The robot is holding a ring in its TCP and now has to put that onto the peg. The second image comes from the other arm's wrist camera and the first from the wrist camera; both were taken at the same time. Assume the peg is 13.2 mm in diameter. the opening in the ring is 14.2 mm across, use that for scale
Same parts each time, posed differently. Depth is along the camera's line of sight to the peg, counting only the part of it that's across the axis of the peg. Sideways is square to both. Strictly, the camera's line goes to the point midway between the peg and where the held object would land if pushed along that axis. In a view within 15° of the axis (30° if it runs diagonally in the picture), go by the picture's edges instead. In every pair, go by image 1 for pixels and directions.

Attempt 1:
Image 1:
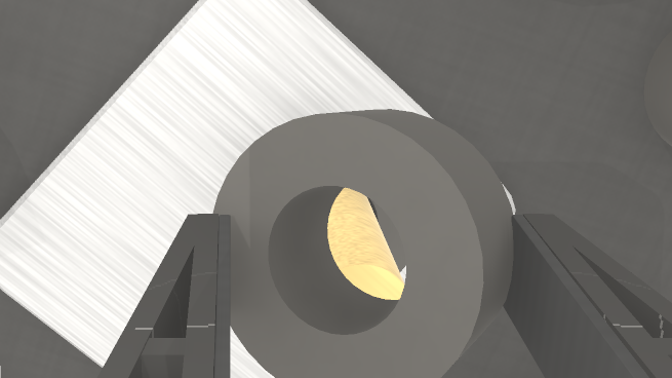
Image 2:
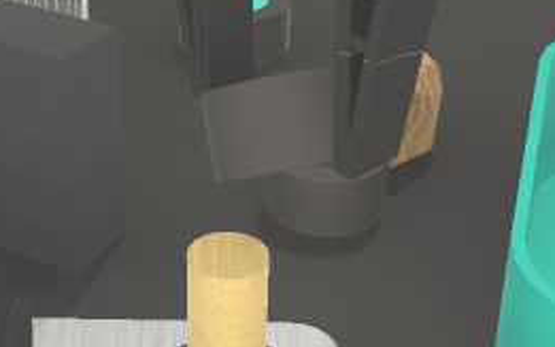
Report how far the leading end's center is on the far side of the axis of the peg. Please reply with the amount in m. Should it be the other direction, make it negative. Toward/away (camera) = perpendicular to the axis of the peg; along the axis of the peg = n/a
-0.0140
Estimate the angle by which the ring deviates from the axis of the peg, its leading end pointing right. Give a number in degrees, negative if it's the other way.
24
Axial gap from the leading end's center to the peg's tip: 0.0103 m

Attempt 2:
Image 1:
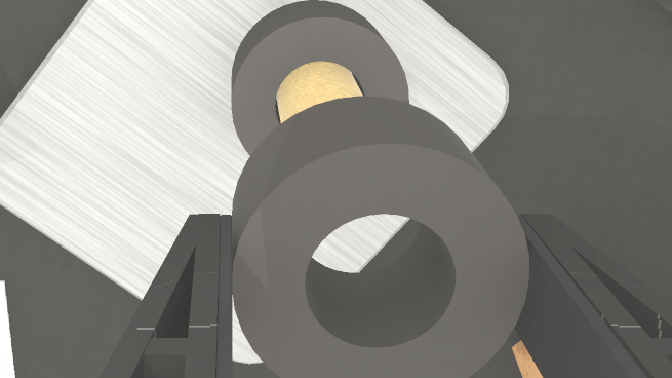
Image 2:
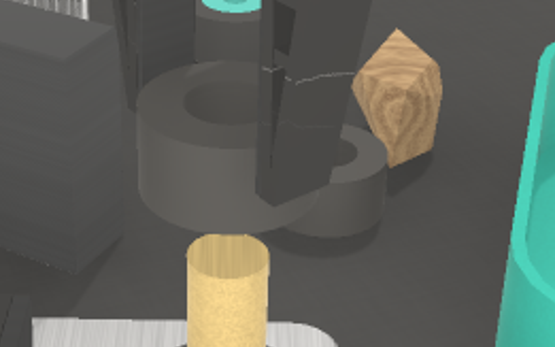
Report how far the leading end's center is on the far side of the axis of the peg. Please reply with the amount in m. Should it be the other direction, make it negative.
0.0000
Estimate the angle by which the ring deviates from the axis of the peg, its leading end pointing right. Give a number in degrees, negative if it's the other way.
0
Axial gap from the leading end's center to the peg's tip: 0.0129 m

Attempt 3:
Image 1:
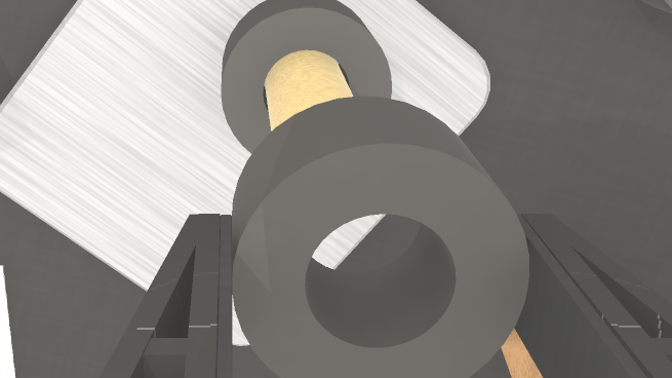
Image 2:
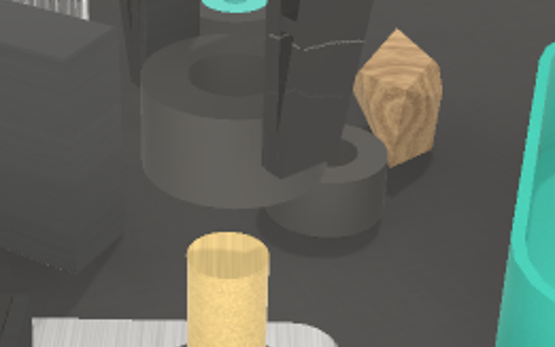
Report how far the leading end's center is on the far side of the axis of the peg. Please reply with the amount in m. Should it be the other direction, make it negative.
0.0009
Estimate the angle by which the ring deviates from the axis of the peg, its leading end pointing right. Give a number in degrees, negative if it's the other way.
0
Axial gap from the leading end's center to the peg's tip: 0.0184 m

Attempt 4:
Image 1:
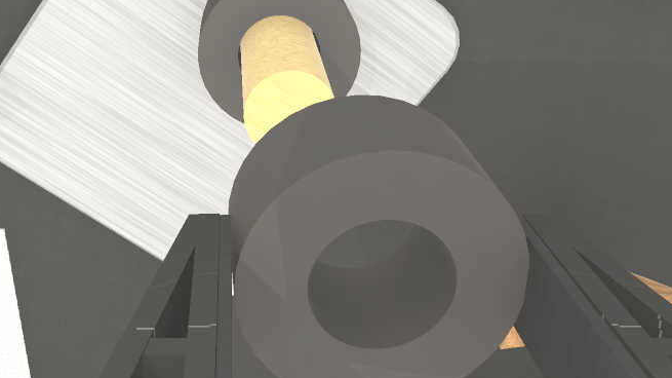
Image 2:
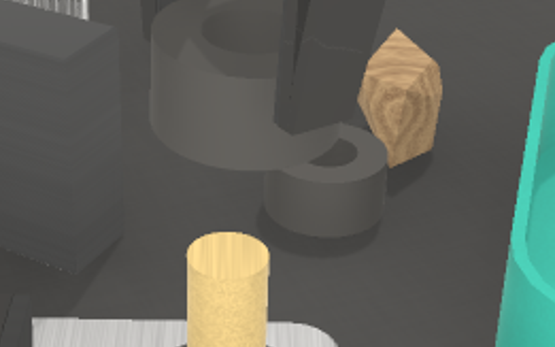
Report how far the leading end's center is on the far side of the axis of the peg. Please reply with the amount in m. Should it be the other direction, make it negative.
0.0022
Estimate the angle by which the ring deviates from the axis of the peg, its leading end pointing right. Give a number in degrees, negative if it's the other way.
-2
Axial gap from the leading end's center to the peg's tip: 0.0270 m

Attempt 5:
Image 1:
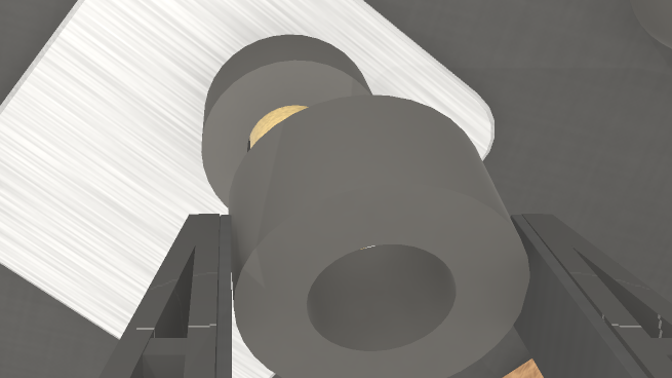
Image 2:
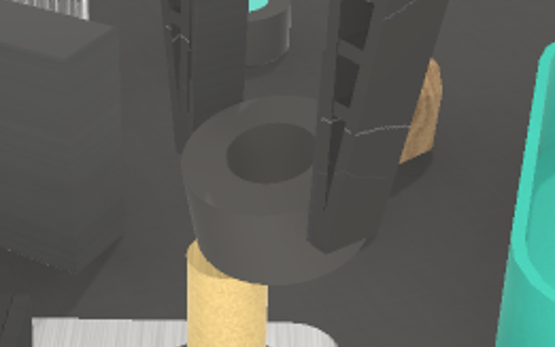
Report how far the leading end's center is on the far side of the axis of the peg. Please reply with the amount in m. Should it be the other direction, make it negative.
-0.0065
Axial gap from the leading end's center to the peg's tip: 0.0052 m

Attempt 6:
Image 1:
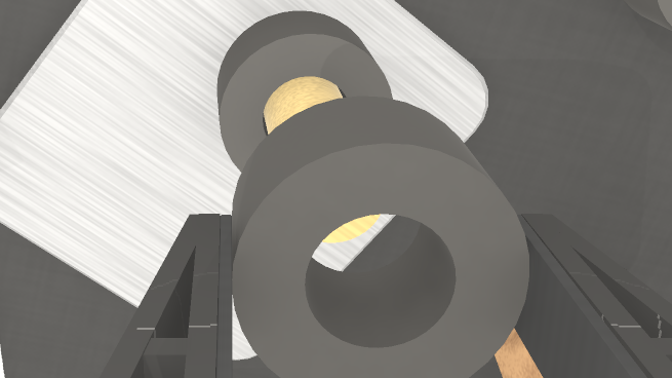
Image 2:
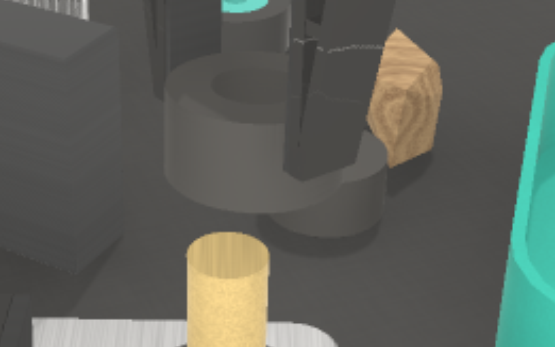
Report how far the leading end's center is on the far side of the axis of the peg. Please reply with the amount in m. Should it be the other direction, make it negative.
-0.0045
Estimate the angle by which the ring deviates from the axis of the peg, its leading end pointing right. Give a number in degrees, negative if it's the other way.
1
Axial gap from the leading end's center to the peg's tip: 0.0138 m
